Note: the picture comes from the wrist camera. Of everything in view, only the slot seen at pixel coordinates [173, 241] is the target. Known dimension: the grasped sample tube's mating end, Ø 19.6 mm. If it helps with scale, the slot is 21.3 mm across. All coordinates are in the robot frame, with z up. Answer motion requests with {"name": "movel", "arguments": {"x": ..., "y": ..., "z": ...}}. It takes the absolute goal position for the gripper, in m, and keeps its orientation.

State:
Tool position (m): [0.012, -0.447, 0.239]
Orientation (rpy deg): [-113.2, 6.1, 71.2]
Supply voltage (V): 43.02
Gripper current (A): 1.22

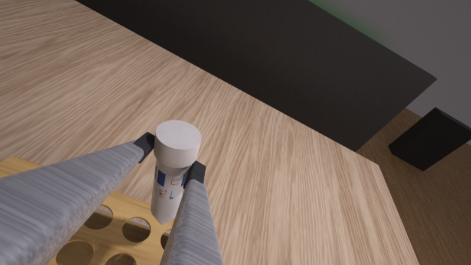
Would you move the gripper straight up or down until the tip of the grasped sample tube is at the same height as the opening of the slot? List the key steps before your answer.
Now at [0.012, -0.447, 0.239]
Move by [0.000, 0.000, -0.020]
x: 0.012 + 0.000 = 0.012
y: -0.447 + 0.000 = -0.447
z: 0.239 - 0.020 = 0.219
So: {"name": "movel", "arguments": {"x": 0.012, "y": -0.447, "z": 0.219}}
